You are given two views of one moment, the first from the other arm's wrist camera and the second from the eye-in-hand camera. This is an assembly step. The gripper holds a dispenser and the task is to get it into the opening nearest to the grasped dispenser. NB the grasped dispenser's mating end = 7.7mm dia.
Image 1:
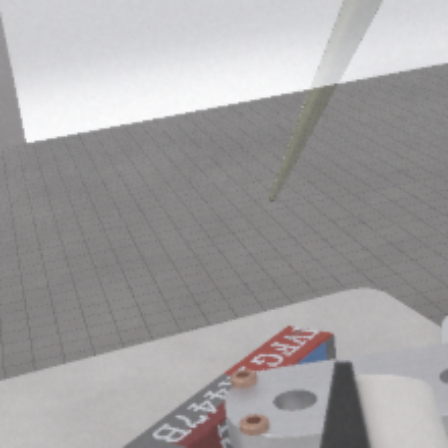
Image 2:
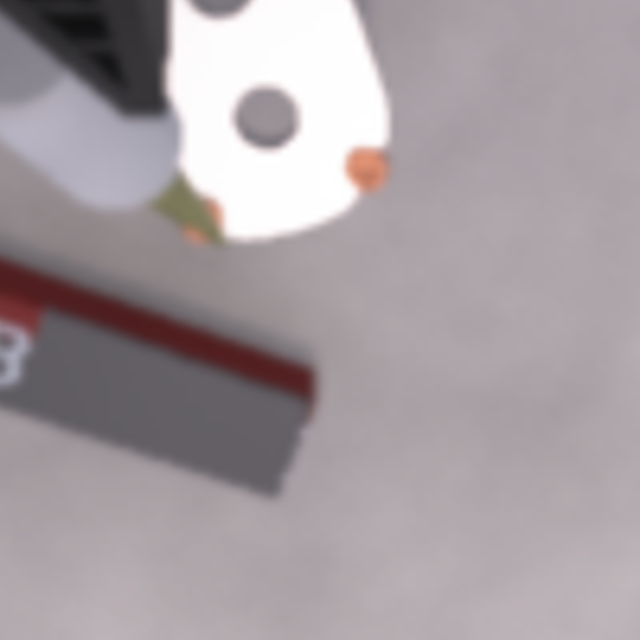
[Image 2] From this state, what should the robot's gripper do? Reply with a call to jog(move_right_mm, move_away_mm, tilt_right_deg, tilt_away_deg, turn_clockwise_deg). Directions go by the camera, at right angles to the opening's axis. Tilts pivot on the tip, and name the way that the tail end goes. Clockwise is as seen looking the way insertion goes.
jog(4.1, -1.8, 11, 28, 0)
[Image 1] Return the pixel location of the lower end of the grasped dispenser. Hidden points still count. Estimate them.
(271, 200)
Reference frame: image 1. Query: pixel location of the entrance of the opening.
(295, 400)
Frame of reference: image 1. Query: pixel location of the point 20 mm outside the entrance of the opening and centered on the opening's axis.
(286, 319)
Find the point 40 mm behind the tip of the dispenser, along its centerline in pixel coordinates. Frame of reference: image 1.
(354, 18)
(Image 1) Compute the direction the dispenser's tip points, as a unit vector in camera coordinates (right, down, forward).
[-0.36, 0.85, 0.38]
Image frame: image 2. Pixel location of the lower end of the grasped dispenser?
(221, 239)
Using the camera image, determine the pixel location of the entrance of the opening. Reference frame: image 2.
(267, 117)
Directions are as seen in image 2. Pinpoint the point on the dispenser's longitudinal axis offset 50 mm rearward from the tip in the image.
(118, 141)
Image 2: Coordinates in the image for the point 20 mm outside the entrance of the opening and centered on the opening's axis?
(264, 162)
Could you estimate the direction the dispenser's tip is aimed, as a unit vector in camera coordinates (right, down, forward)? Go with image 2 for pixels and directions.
[0.01, 0.08, 1.00]
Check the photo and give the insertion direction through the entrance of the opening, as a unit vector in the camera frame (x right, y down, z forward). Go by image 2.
[-0.13, -0.42, 0.90]
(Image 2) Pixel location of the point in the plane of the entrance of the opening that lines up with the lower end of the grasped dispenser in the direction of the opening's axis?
(235, 127)
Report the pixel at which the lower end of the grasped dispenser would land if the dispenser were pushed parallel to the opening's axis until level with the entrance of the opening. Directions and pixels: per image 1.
(292, 391)
